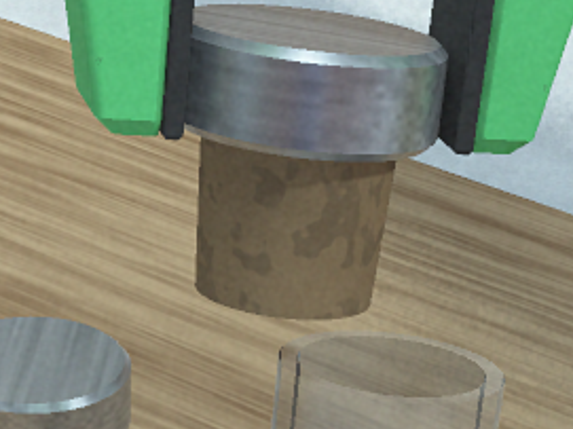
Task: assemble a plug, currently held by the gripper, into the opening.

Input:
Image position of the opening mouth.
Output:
[392, 365]
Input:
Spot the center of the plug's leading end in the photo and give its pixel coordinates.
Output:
[282, 293]
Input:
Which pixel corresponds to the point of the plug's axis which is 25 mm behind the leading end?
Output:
[308, 59]
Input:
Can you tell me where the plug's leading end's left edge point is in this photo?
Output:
[195, 282]
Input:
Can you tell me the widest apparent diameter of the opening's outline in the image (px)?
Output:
189 px
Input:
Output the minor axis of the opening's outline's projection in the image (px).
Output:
57 px
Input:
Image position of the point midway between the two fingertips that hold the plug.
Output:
[305, 130]
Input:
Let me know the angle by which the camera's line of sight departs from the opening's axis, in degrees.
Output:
73°
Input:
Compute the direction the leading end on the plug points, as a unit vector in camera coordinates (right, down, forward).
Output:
[-0.12, 0.91, 0.41]
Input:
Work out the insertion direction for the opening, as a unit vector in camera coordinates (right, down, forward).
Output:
[-0.11, 0.91, 0.41]
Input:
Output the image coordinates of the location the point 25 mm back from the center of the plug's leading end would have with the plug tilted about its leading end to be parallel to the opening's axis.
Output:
[305, 59]
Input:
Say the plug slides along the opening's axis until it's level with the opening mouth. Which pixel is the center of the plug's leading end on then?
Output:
[276, 360]
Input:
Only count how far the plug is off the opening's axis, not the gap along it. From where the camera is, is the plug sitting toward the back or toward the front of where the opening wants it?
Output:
front
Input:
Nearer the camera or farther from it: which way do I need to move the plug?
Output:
Farther from it.
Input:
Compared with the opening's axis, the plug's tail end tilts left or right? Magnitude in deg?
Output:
Right, 1°
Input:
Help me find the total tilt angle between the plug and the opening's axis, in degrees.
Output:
1°
